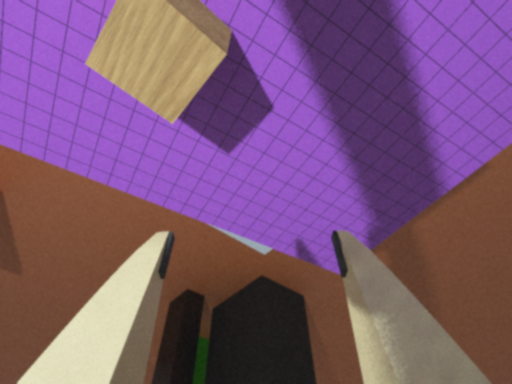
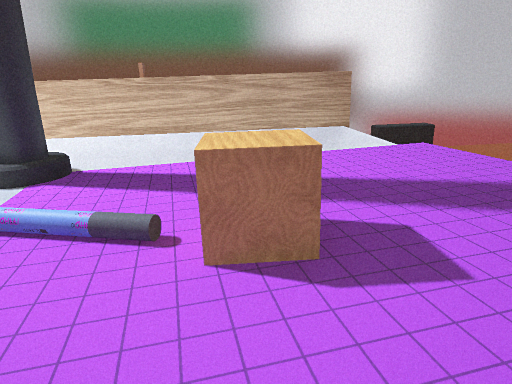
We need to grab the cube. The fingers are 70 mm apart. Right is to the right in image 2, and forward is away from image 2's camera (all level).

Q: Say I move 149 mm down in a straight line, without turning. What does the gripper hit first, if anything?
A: The cube
